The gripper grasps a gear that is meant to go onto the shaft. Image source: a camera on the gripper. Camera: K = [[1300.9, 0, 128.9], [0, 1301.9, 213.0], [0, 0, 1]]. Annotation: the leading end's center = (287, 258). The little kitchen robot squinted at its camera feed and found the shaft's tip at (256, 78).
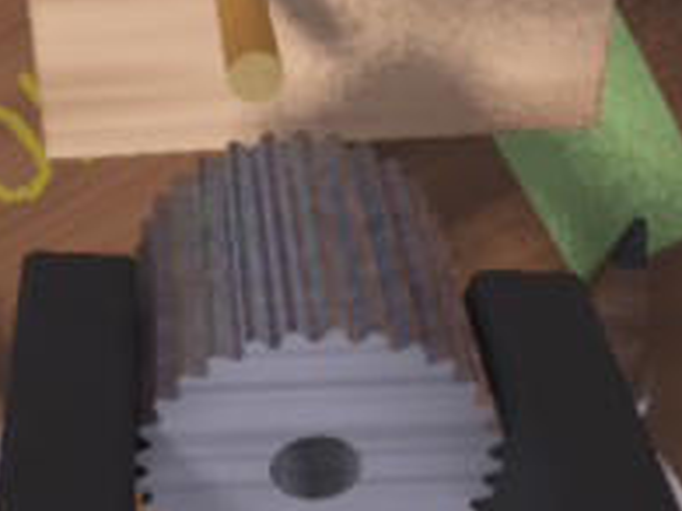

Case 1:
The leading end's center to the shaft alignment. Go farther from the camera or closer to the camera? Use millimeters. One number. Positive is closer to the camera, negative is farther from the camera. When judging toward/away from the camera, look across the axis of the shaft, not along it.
1.7
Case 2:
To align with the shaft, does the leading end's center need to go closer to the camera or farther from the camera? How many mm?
closer, 1.7 mm
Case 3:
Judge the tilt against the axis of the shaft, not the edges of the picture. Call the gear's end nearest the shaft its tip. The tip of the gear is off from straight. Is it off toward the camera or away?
toward
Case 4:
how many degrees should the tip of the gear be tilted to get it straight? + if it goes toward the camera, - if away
-3°
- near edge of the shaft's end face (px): (251, 52)
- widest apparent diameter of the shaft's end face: 57 px
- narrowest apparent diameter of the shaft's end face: 50 px
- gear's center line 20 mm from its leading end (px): (312, 443)
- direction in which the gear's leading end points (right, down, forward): [0.01, -0.59, 0.81]
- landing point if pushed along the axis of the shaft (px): (255, 93)
